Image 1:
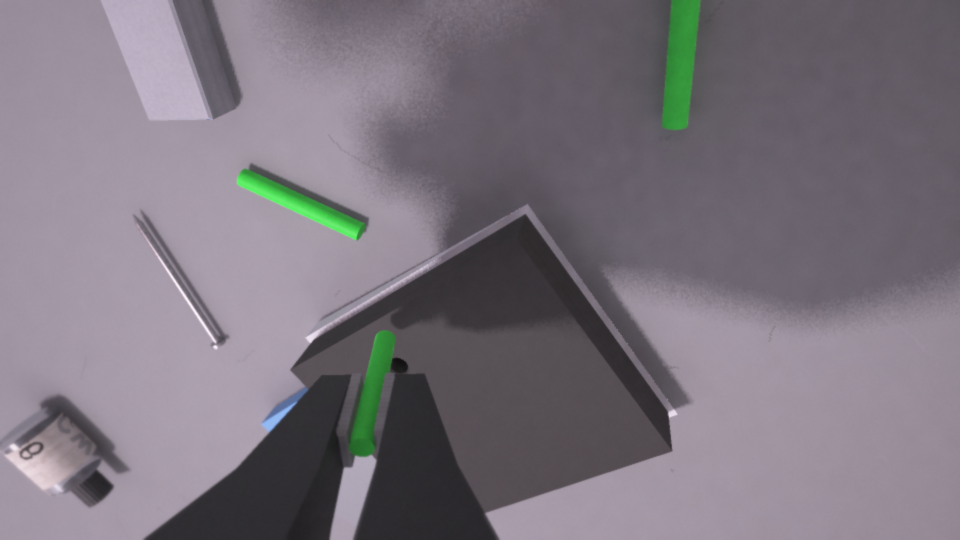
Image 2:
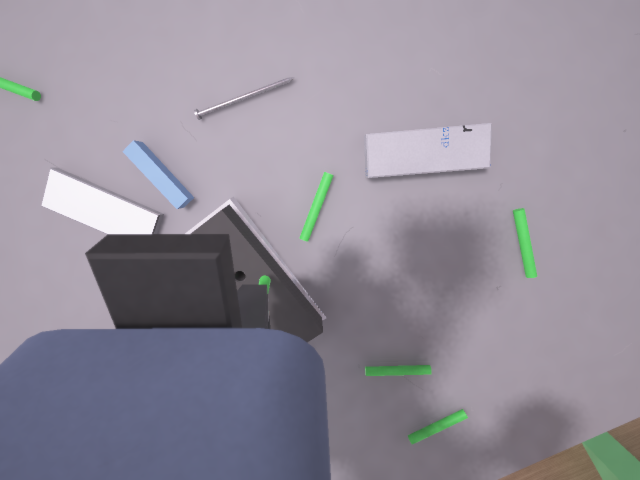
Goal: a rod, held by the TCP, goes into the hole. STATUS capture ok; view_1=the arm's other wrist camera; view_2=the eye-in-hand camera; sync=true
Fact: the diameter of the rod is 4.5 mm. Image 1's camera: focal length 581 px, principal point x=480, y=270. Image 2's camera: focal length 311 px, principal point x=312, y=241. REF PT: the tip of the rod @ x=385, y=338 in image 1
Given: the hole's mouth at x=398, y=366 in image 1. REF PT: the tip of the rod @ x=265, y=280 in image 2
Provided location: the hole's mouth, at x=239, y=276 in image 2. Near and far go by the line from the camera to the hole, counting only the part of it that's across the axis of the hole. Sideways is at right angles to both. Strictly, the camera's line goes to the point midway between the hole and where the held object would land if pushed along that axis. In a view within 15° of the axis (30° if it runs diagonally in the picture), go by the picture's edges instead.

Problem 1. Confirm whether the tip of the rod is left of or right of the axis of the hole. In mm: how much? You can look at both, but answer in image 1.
5.7 mm left
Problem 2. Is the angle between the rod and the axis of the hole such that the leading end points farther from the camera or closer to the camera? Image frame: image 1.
Farther
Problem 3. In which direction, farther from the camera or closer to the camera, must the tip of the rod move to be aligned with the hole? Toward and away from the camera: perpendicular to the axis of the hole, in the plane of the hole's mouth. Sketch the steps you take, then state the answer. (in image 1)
Image 1: leading end at x=385, y=338, hole at x=398, y=366
Image 2: leading end at x=265, y=280, hole at x=239, y=276
Let g be the gap along the axis, d the offset away from image 1's camera, and s the offset to the right in image 1
s ≈ -5.7 mm
In image 1 it looks -4.2 mm out along the axis: 0.69 g + 0.73 d + 0.02 s = -4.2
In image 2 it looks 9.9 mm across the axis (right is positive): -1.0 d + 0.03 s = 9.9
Solving: g = 4.7 mm, d = -10.1 mm
So: Farther
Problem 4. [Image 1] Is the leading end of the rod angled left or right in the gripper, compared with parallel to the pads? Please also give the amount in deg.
0°
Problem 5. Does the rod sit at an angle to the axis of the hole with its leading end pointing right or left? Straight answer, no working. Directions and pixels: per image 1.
Left
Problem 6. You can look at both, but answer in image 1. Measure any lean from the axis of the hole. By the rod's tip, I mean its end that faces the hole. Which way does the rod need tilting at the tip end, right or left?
Right
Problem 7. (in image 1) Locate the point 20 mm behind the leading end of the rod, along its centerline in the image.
x=372, y=399
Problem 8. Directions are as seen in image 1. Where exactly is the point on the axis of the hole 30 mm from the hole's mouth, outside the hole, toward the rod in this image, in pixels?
x=348, y=461
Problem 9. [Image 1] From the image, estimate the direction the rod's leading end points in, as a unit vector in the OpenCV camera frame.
[-0.01, -0.49, 0.87]
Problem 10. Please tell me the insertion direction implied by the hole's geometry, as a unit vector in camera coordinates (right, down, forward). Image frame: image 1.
[0.20, -0.48, 0.85]
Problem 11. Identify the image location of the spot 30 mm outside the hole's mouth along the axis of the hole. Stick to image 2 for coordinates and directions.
x=221, y=311
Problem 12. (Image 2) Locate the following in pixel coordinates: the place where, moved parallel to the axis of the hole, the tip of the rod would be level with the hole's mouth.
x=266, y=275
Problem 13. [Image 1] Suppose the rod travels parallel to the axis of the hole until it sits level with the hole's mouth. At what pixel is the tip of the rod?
x=392, y=326
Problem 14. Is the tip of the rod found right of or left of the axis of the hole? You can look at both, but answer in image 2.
Right
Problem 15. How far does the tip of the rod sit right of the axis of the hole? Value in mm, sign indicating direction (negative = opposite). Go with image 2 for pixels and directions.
+10.4
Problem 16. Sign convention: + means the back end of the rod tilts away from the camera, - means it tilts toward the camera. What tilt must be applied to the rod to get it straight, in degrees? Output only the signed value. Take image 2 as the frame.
-11
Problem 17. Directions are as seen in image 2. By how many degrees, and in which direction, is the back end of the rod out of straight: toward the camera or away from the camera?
11°, away from the camera
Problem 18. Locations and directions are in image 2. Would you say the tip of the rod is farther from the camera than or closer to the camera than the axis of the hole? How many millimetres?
5.2 mm closer
